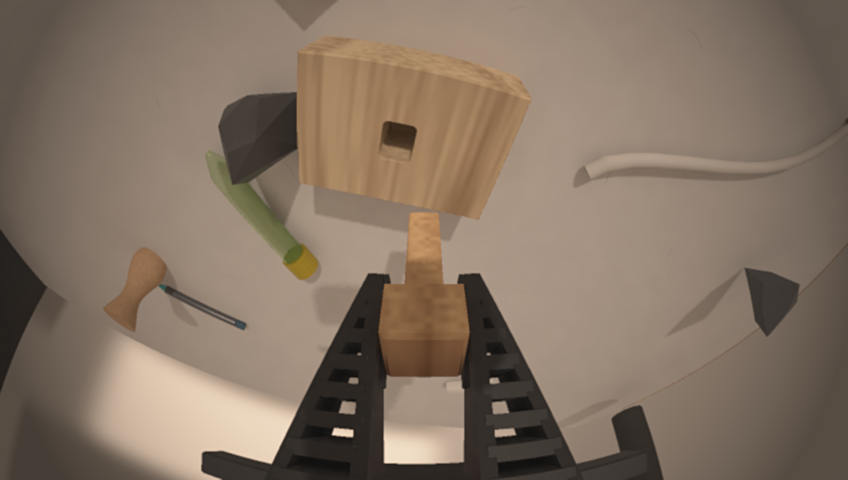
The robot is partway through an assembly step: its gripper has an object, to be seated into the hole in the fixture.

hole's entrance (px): (397, 142)
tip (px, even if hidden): (423, 227)
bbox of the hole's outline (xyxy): [377, 120, 418, 163]
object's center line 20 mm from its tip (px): (423, 269)
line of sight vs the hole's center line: 31 degrees
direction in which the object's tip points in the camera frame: [0.00, -0.60, 0.80]
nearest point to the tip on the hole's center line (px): (388, 172)
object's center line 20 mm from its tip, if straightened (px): (418, 277)
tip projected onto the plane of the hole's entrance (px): (427, 194)
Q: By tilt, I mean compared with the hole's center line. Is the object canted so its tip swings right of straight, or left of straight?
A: Left
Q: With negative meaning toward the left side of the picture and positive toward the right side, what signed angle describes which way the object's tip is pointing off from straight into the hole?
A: -3°
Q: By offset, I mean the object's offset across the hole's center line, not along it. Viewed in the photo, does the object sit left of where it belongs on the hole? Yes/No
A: No
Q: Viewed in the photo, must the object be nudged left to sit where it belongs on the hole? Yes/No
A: Yes
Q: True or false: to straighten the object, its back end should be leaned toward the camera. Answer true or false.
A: false
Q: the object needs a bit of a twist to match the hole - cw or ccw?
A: cw
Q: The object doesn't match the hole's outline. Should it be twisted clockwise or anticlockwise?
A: clockwise
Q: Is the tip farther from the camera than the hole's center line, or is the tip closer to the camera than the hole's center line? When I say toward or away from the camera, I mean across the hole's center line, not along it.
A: farther
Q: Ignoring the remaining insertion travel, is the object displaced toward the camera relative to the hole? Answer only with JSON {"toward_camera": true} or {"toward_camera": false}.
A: {"toward_camera": false}
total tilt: 11 degrees
